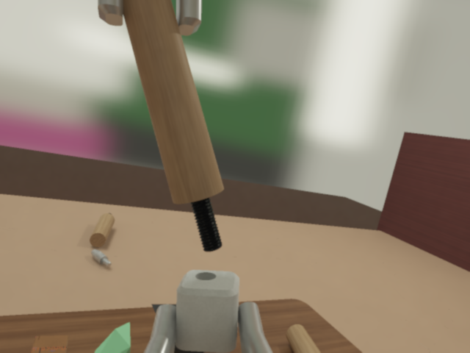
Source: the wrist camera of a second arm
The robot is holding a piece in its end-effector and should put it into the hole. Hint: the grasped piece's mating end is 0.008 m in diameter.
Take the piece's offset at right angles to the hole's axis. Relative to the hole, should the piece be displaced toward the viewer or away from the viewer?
Away from the viewer
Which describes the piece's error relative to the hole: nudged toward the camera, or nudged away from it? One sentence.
It's nudged toward the camera.
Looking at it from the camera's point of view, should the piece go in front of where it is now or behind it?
behind
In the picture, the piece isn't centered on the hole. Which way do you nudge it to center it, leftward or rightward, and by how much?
Leftward, 2.6 mm
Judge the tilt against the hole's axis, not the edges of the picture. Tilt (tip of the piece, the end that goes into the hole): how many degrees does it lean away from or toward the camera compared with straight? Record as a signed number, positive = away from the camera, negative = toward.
3.5°
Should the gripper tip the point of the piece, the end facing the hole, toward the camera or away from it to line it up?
Toward the camera
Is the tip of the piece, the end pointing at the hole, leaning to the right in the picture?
Yes
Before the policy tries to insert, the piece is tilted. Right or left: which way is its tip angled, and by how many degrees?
Right, 16.3 degrees
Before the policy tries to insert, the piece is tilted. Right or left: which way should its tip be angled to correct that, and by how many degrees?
Left, 16.3 degrees
